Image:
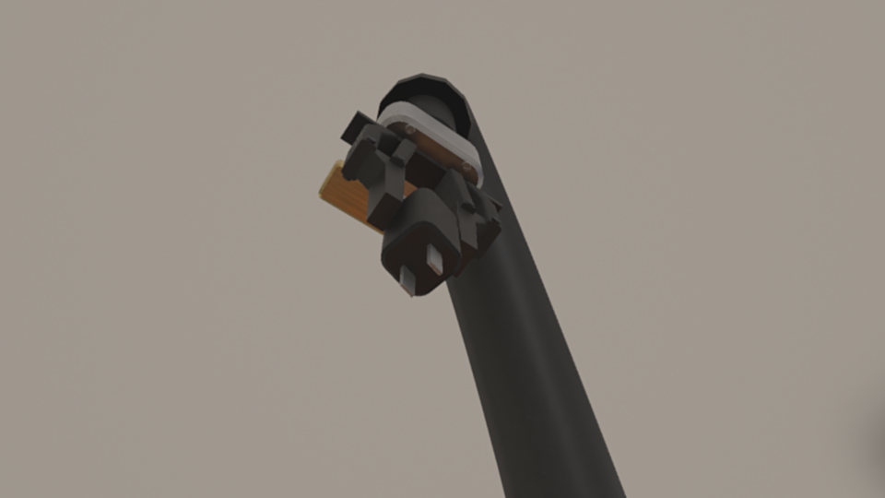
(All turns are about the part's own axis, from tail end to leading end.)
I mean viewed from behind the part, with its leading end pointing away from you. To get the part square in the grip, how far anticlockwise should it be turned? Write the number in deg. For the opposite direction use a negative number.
-15
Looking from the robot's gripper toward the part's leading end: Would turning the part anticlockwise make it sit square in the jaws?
No
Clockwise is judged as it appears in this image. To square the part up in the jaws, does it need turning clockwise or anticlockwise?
Anticlockwise
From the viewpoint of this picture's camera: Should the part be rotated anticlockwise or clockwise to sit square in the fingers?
Anticlockwise
